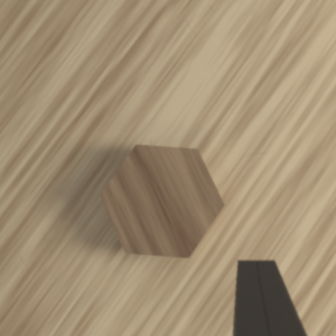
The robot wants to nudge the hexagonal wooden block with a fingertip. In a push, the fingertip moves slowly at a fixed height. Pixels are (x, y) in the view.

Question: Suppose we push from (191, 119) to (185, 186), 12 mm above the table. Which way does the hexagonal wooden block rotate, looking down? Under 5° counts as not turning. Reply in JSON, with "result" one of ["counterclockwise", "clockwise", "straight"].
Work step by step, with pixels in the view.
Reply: In the view, it goes mostly down.
The center of mass is at (163, 200).
The push's line passes right of the center of mass.
Pushing down, right of the center of mass, turns it clockwise.
Answer: {"result": "clockwise"}
